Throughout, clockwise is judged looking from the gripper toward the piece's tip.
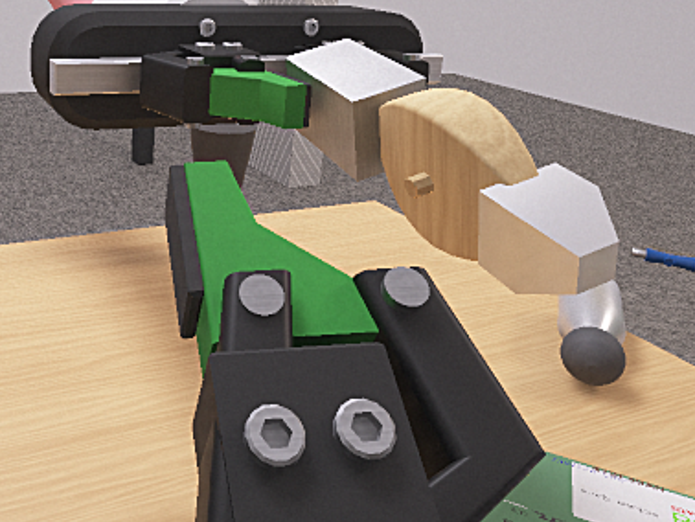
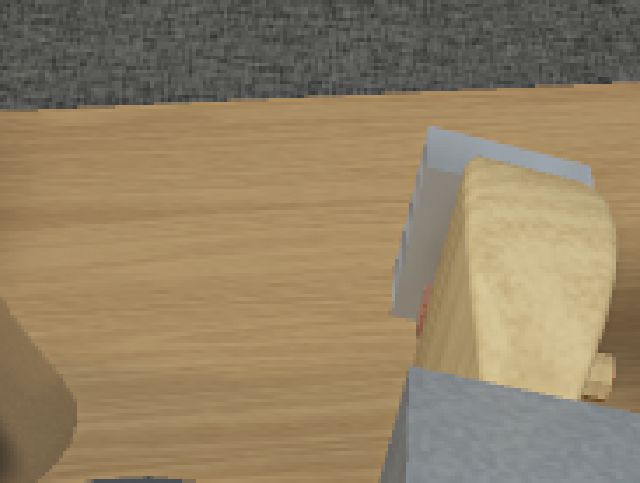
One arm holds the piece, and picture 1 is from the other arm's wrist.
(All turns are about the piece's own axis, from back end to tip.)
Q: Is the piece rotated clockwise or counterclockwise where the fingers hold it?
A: Clockwise
